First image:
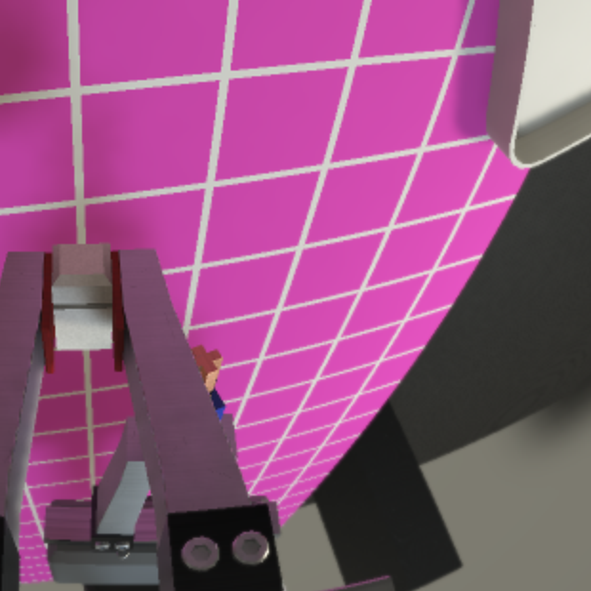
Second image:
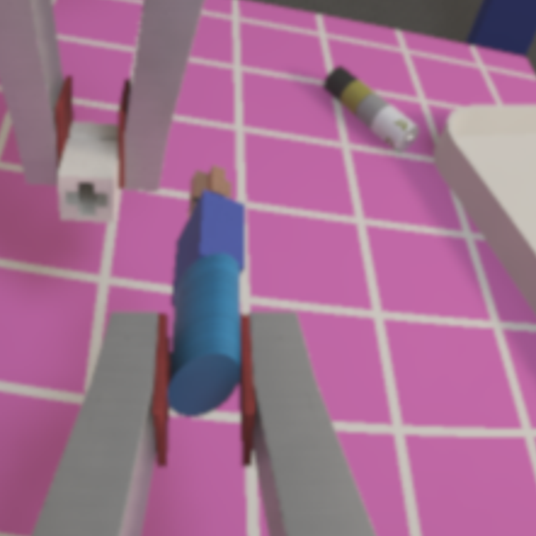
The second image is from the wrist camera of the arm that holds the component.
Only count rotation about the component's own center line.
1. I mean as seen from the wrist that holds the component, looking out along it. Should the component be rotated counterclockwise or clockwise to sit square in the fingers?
Counterclockwise
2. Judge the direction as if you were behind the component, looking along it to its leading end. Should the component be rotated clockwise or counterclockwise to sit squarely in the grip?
Counterclockwise
